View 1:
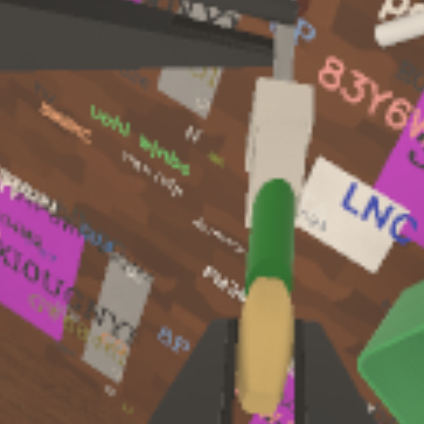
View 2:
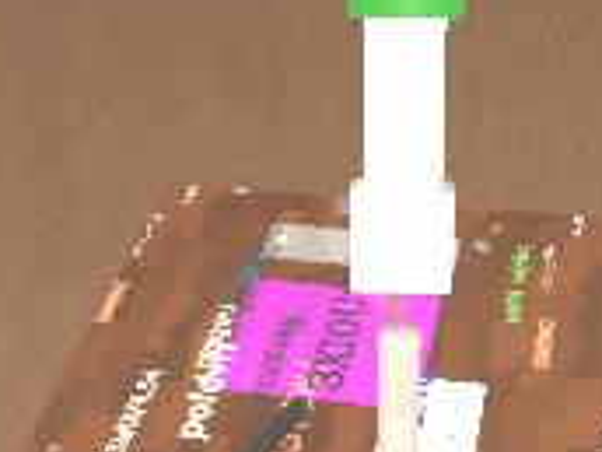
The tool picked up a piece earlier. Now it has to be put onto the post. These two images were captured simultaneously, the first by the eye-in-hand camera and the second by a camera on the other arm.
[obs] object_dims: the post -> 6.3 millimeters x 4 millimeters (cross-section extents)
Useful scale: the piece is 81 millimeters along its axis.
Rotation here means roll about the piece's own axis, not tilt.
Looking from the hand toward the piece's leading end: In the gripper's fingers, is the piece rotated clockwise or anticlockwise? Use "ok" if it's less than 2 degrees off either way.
Clockwise
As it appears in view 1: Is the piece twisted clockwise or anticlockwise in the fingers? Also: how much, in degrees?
Clockwise, 7.8 degrees
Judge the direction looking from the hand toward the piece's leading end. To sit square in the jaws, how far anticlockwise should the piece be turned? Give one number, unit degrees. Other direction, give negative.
7.8
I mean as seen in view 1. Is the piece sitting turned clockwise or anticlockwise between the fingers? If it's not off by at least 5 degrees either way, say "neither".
Clockwise
